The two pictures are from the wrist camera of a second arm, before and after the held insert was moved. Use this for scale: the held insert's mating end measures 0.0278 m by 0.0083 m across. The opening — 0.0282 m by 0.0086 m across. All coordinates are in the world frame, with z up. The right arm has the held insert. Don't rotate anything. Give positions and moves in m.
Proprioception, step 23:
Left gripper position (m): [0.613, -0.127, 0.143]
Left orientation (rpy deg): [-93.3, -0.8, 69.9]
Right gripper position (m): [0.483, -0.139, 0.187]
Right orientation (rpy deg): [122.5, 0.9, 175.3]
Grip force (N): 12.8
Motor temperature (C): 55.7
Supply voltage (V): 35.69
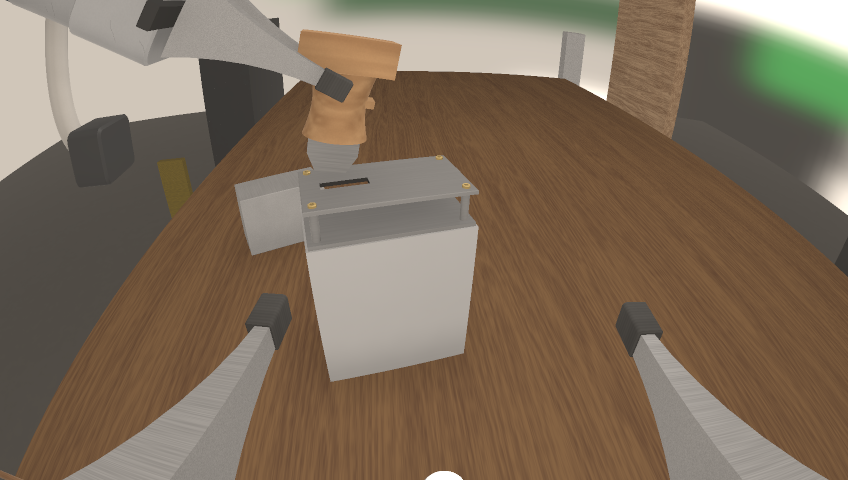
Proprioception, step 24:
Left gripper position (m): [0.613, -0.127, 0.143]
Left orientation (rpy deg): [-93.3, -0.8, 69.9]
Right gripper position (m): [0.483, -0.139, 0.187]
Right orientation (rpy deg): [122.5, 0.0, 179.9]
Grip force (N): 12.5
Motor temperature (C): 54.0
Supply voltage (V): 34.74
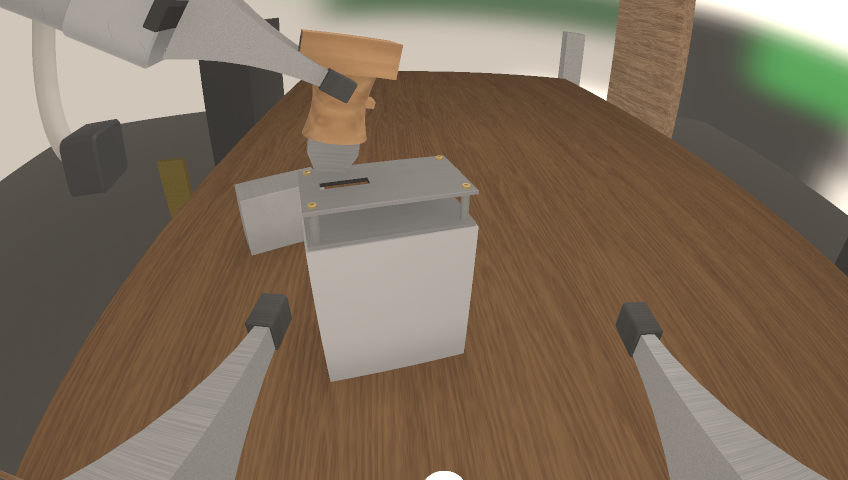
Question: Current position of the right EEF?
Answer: [0.483, -0.139, 0.187]
